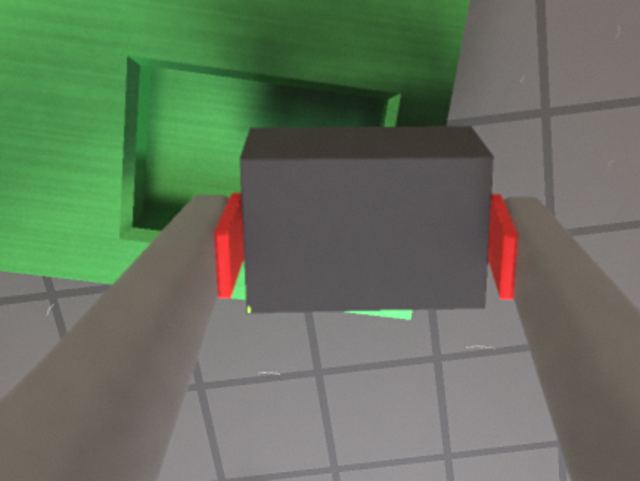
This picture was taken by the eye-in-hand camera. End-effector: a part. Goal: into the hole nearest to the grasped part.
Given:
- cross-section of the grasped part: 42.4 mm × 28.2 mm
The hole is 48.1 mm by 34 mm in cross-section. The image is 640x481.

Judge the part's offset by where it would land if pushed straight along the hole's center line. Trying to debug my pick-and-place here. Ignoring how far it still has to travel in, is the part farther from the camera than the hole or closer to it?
Farther

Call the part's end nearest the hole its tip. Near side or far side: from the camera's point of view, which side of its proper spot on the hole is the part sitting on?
Far side

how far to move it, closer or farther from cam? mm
closer, 1 mm

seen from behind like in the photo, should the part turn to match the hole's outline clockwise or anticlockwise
clockwise

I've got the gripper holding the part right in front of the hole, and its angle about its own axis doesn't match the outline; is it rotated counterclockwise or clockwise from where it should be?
It's rotated 8° counterclockwise from where it should be.

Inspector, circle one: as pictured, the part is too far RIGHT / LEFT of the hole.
Right

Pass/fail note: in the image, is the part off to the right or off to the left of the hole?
Off to the right

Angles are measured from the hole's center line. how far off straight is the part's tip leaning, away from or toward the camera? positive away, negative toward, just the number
+3°

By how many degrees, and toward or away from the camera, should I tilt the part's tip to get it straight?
3 degrees, toward the camera.

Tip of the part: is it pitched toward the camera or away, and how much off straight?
Away, 3°

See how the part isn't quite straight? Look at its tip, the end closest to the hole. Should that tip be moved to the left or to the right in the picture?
Right

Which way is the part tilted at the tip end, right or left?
Left
